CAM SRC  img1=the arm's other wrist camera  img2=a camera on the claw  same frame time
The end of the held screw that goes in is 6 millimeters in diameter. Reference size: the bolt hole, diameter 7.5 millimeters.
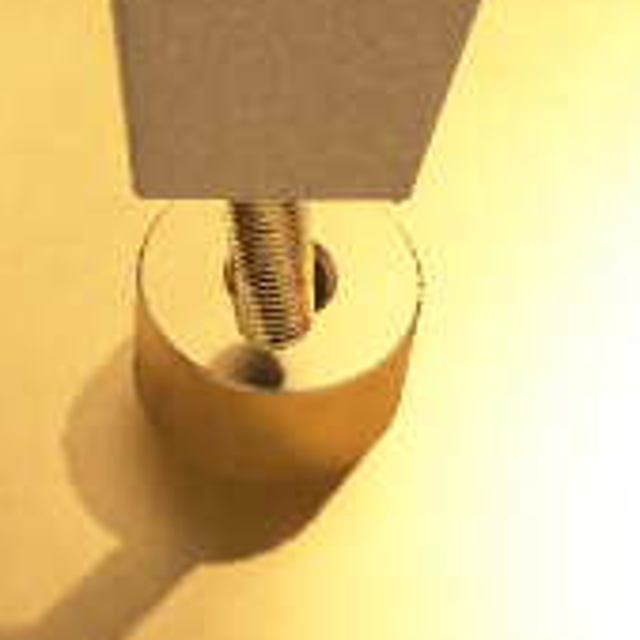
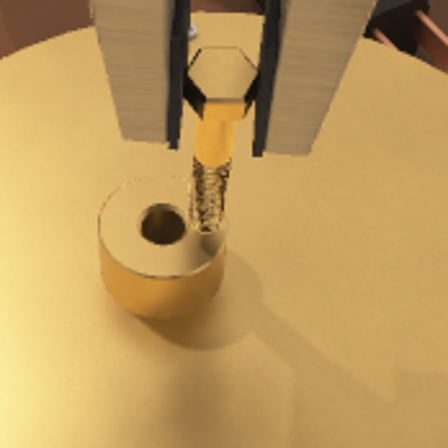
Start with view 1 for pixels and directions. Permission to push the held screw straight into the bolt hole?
No. Swing the held screw's top 6.1° right and 2.2° farther from the camera, pivoting on its tip. Shift the held screw 7.0 mm farther from the camera. Then guide it straight in.
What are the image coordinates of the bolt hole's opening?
(280, 275)
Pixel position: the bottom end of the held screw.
(274, 319)
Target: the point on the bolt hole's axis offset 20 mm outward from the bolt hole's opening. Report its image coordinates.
(302, 102)
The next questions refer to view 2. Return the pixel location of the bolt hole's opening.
(163, 224)
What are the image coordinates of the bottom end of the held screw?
(204, 219)
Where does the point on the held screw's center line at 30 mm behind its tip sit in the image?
(218, 109)
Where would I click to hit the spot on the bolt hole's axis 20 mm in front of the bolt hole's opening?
(165, 145)
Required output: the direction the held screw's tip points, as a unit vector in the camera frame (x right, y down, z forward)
[-0.08, 0.44, 0.90]
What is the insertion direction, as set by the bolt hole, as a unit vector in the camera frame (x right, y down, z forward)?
[-0.06, 0.53, 0.84]
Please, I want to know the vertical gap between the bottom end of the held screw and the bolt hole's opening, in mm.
3.6 mm
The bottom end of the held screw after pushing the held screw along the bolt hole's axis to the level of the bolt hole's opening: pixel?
(203, 232)
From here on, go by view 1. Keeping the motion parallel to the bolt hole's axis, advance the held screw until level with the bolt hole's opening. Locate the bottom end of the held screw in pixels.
(271, 347)
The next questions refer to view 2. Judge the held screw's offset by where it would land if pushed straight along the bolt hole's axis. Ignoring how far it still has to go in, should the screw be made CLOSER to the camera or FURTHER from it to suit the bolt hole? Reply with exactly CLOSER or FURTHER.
FURTHER
